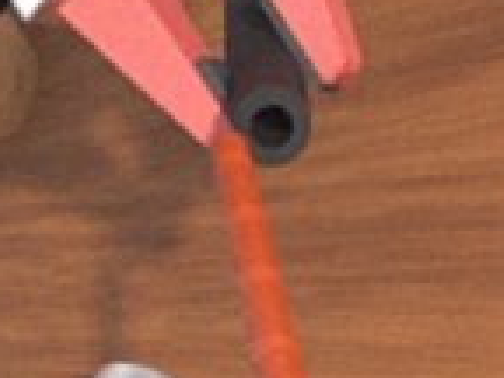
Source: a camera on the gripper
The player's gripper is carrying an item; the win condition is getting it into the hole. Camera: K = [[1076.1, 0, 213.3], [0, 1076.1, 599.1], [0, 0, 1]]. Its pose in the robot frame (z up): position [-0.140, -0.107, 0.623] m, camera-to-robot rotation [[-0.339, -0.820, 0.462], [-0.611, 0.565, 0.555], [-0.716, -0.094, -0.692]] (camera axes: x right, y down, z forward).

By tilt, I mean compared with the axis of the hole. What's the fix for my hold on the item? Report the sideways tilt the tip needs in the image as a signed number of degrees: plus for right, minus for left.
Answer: 7°
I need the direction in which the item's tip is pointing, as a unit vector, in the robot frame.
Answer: [0.97, -0.05, -0.25]
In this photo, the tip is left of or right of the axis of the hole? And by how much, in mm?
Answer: Left, 6.4 mm
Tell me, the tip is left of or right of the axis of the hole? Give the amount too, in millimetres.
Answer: Left, 6.4 mm
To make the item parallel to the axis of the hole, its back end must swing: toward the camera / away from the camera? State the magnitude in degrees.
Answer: Toward, 10°
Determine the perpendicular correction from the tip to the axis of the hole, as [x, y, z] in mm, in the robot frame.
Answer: [-2.2, -4.1, -4.4]
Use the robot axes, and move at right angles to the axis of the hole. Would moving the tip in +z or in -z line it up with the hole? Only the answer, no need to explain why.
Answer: -z
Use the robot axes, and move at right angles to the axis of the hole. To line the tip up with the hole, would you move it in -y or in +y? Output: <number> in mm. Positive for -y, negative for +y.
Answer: 4.1
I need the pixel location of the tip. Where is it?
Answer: [229, 150]
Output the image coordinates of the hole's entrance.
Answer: [272, 127]
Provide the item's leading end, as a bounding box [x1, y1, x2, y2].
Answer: [211, 132, 248, 167]
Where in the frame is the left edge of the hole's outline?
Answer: [250, 128]
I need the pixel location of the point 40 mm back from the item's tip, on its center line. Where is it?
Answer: [269, 328]
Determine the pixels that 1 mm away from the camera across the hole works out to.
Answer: 6.8
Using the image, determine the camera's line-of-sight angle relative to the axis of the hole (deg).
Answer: 20°
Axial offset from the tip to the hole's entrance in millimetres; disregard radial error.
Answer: 8.4 mm
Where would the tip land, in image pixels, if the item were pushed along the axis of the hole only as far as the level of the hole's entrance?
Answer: [229, 128]
